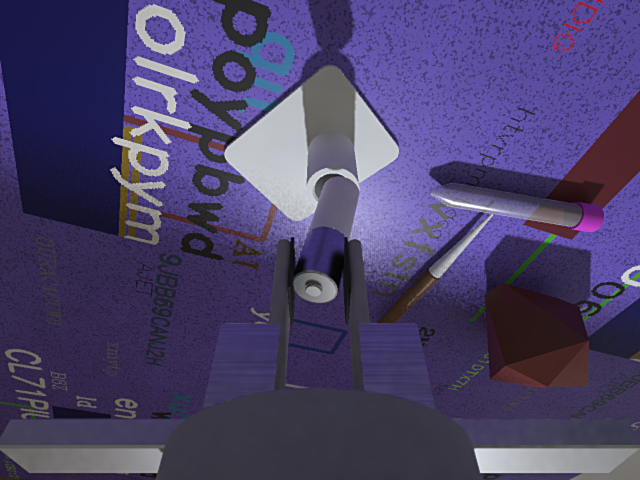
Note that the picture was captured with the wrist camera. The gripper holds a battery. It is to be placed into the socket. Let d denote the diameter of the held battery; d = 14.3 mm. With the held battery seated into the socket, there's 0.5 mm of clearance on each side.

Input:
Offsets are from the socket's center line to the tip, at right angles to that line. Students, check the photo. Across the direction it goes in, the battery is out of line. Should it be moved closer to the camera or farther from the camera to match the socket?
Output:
Farther

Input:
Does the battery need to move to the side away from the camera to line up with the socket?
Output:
Yes

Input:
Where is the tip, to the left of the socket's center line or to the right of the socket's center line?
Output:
Right

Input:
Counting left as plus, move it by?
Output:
3 mm

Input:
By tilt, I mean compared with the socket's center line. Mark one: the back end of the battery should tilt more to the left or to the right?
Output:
right

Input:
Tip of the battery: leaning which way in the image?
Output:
Right
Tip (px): (341, 191)
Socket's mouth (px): (332, 190)
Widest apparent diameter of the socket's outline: 37 px
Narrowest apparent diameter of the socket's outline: 30 px
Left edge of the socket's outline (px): (314, 191)
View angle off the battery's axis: 36°
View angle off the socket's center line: 34°
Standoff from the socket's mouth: 10 mm
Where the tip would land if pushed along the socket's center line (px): (340, 177)
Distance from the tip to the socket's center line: 7 mm
